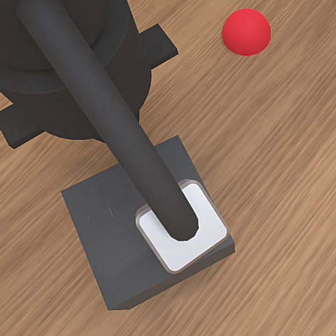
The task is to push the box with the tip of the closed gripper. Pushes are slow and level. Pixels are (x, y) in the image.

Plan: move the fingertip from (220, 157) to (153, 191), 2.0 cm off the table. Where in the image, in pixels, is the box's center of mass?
(153, 223)

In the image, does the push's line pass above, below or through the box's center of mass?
Above it

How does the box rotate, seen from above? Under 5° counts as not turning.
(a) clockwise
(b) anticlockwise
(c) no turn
b
